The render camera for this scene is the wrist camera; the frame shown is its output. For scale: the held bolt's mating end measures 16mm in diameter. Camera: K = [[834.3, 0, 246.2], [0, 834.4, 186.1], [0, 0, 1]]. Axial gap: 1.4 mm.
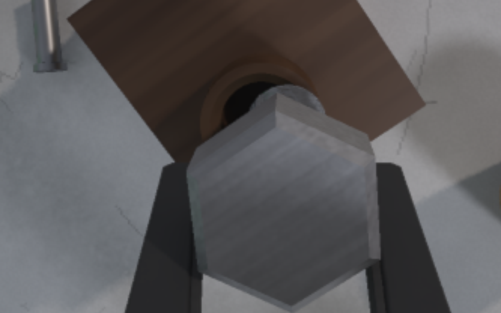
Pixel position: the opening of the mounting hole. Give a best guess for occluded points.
[261, 124]
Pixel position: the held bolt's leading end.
[287, 122]
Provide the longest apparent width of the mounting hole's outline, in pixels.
83 px
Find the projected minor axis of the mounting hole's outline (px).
81 px
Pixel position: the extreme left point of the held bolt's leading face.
[251, 122]
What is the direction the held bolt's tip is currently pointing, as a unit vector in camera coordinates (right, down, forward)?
[0.05, -0.29, 0.96]
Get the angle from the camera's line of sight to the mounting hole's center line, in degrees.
13°
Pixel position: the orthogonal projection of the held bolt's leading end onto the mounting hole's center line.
[261, 125]
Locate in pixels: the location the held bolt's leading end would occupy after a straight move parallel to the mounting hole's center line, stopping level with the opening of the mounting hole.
[287, 121]
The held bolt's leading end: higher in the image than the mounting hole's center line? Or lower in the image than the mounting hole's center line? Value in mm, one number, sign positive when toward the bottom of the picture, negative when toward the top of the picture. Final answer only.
-0.7
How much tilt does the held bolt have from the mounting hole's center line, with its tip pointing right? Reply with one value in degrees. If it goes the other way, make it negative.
2
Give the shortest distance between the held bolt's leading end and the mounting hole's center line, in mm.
5.3 mm
